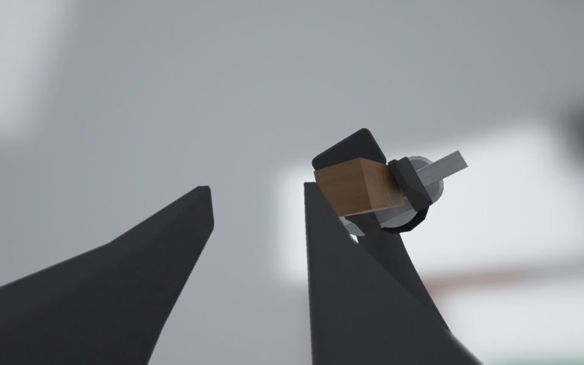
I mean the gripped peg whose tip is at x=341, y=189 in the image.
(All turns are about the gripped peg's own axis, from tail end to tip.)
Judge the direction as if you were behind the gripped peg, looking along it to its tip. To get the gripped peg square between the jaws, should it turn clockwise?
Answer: Yes

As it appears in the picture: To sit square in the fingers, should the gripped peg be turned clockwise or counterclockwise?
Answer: Counterclockwise

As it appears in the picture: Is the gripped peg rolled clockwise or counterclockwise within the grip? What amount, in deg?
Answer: Clockwise, 14 degrees

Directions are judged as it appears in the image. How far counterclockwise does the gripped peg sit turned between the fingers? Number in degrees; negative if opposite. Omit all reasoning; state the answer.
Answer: -14
